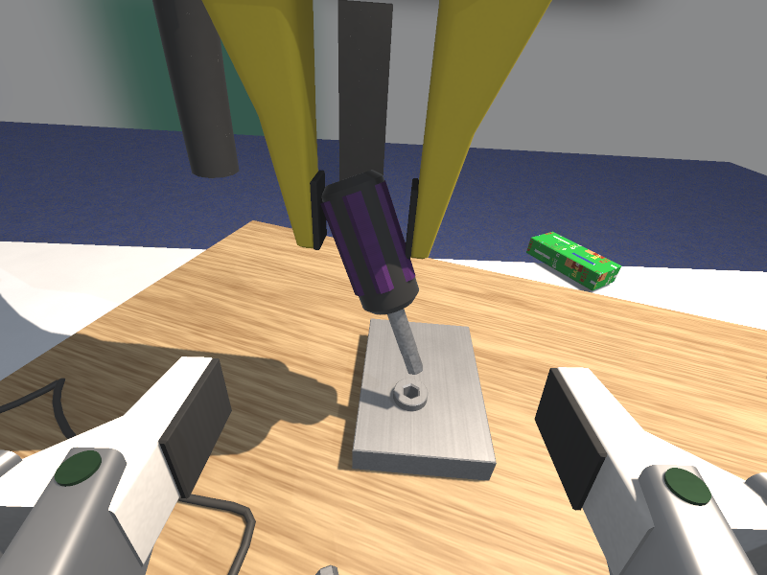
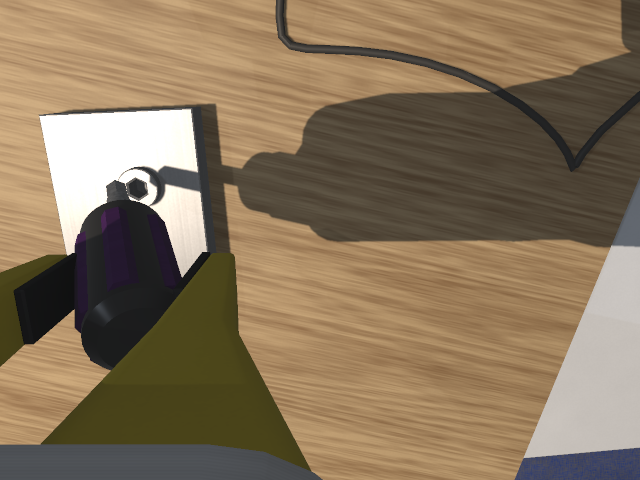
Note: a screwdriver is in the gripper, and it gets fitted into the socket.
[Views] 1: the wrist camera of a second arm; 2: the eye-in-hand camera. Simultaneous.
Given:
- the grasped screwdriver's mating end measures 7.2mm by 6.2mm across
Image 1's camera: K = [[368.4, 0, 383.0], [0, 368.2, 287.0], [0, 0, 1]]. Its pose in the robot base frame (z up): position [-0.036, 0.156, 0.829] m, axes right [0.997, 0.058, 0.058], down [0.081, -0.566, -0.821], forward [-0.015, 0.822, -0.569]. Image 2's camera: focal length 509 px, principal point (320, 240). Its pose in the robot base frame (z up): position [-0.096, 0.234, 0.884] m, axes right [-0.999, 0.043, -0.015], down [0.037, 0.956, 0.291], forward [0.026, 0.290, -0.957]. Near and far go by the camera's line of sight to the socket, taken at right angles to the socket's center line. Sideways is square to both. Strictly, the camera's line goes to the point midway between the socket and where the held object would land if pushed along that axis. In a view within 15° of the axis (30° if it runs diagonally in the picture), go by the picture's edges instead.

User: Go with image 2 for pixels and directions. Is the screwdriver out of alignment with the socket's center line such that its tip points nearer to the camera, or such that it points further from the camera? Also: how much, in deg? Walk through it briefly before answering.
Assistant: Tip at (116, 188)
50 mm back along its center line: (128, 263)
If it were straight, that would be at (37, 227)
The difference has a component of 45.2 px nearer to the camera
At about 3.59 px/mm, that's 45.2 / 3.59 = 12.6 mm
Its back end leans asin(12.6 / 50) = 15° that way, so its tip points further from the camera
Answer: further, 15°

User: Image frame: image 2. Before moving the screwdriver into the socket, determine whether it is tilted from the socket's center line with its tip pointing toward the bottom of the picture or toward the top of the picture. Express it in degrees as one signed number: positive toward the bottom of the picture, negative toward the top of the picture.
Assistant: -22

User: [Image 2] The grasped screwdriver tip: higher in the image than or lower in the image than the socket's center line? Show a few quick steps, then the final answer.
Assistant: Tip at (116, 188), socket at (137, 189)
Gap along the axis ≈ 17.3 mm
Pushed straight in, it lands at (134, 180)
Its miss has a component of 9.2 px toward the top of the picture
Scale that way ≈ 2.74 px/mm
Offset = 9.2 / 2.74 = 3.4 mm
Answer: higher
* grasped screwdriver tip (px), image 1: (416, 370)
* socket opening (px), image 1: (410, 391)
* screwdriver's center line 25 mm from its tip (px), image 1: (398, 319)
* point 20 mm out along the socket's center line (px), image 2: (116, 200)
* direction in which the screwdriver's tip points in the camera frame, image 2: [-0.38, -0.48, 0.79]
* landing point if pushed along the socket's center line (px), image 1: (411, 397)

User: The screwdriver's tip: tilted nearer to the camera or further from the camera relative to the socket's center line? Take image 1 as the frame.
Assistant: nearer
